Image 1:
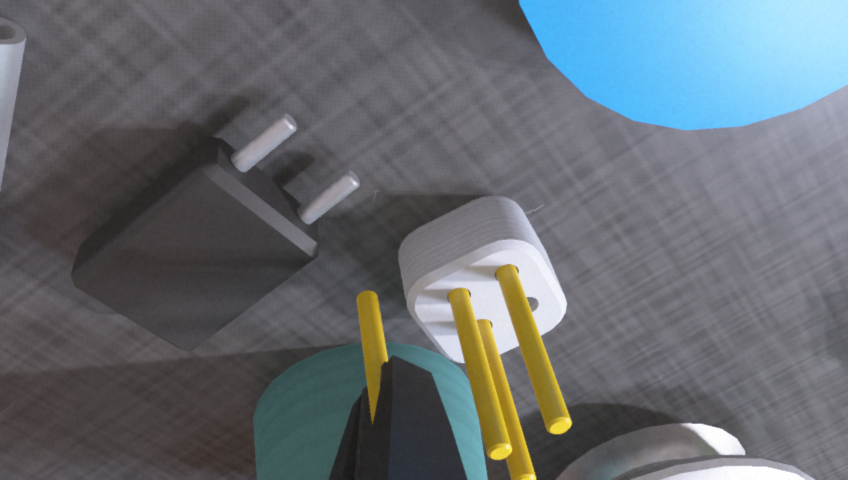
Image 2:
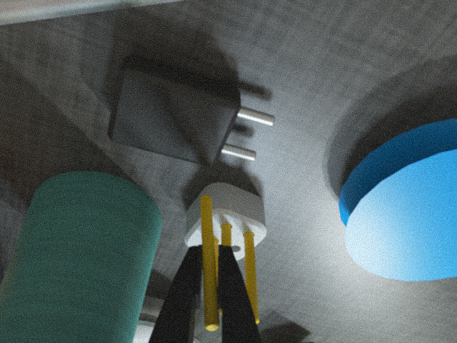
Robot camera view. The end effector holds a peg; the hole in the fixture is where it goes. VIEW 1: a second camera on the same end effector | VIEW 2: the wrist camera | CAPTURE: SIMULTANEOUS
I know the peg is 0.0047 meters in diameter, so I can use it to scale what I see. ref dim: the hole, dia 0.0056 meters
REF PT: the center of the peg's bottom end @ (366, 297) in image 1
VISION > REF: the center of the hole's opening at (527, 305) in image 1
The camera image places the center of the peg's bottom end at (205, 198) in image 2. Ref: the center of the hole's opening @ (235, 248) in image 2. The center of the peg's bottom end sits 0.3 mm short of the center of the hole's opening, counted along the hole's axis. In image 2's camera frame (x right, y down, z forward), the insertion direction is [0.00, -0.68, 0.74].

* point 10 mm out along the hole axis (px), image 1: (538, 336)
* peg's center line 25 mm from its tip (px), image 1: (378, 376)
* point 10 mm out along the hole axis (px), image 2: (235, 266)
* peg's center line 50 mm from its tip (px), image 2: (211, 304)
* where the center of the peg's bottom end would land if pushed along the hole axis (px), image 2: (205, 197)
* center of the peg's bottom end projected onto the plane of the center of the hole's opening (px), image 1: (366, 296)

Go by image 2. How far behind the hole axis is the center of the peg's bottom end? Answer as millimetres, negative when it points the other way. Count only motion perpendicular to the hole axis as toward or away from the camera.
-35.5

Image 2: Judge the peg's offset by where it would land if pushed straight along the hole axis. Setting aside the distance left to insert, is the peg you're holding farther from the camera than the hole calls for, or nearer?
Nearer

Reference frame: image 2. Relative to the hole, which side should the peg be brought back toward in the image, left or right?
Right

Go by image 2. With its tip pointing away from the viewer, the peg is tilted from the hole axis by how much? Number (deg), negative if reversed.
2

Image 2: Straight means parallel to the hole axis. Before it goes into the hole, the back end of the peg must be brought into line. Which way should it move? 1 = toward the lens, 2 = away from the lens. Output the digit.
2

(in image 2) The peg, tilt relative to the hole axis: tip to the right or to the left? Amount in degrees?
left, 4°

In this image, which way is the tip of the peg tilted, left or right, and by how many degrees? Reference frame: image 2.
Left, 4 degrees

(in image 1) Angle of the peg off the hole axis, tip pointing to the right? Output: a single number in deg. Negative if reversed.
-1

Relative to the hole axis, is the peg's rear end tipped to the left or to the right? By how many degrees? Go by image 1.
right, 1°
